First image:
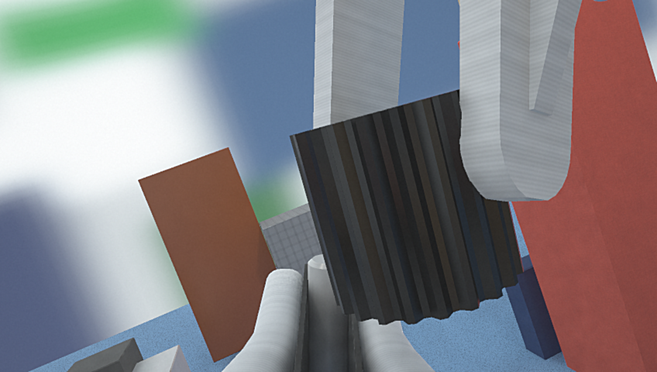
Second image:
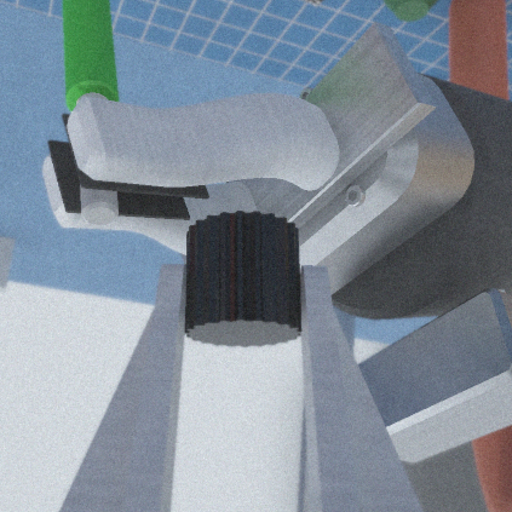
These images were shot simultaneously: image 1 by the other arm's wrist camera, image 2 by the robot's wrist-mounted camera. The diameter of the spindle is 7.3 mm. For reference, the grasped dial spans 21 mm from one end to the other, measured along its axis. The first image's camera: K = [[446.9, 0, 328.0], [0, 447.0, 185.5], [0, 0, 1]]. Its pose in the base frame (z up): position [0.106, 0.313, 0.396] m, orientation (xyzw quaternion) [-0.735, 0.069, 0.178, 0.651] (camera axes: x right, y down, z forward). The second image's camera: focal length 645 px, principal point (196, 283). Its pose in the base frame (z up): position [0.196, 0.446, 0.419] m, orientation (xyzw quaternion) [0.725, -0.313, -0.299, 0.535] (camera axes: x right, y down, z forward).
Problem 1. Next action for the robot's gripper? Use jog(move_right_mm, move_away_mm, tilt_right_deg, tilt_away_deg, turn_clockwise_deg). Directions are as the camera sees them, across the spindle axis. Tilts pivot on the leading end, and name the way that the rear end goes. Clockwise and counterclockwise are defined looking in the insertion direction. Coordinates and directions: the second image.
jog(-27.3, -4.4, 9, -13, 0)
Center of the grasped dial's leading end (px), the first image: (425, 278)
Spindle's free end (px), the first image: (328, 258)
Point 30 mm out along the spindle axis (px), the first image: (328, 86)
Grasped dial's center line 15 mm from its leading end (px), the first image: (394, 157)
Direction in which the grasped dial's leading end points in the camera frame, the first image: [0.26, 0.96, 0.13]
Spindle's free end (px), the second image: (100, 216)
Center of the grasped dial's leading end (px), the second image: (242, 233)
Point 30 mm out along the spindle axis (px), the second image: (109, 355)
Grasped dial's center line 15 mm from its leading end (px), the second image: (242, 306)
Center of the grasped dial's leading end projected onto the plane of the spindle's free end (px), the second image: (237, 211)
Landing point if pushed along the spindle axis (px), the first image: (423, 321)
